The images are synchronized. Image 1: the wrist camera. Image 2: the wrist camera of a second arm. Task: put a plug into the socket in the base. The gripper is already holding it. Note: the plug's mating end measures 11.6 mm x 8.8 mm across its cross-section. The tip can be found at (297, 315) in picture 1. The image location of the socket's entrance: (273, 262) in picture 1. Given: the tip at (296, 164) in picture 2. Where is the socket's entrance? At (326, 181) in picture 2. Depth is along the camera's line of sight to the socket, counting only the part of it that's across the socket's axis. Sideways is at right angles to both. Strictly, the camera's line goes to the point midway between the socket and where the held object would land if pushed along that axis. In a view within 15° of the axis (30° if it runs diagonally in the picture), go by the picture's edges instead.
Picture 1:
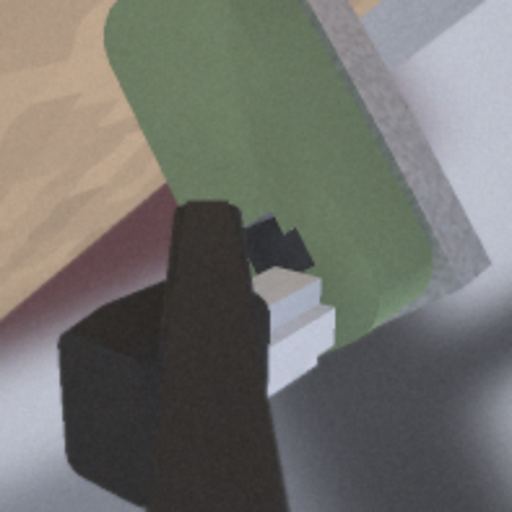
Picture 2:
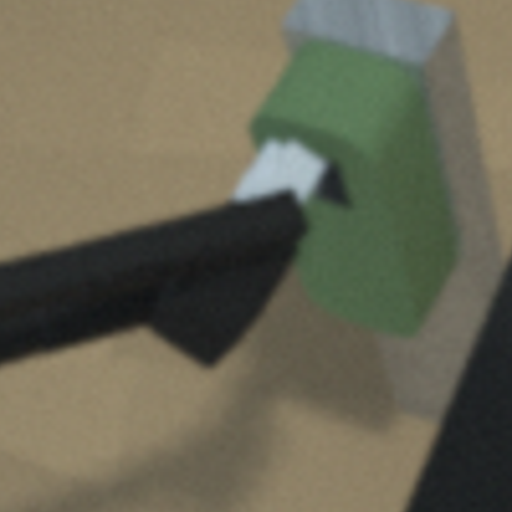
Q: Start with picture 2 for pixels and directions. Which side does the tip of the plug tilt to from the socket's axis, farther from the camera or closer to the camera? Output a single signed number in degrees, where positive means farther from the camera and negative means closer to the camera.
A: 0
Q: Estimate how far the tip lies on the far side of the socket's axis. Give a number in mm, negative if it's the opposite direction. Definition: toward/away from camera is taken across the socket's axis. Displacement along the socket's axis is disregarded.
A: -5.3
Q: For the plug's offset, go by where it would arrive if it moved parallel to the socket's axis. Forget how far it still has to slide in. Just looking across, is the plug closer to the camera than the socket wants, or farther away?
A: closer
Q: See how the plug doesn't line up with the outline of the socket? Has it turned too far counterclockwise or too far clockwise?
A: clockwise
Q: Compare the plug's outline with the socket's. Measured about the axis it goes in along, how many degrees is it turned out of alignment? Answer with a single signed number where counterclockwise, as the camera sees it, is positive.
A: -35 degrees
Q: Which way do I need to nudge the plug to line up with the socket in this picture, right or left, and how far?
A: Right, 5.4 mm
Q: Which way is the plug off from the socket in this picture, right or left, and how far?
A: Left, 5.4 mm
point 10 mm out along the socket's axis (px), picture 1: (226, 285)
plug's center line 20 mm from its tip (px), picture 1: (192, 374)
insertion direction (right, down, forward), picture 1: [0.63, -0.13, 0.76]
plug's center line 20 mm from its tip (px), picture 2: (234, 264)
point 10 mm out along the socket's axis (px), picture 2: (297, 229)
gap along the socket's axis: 3.2 mm
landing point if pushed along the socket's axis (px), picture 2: (306, 149)
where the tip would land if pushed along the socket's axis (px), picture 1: (311, 307)
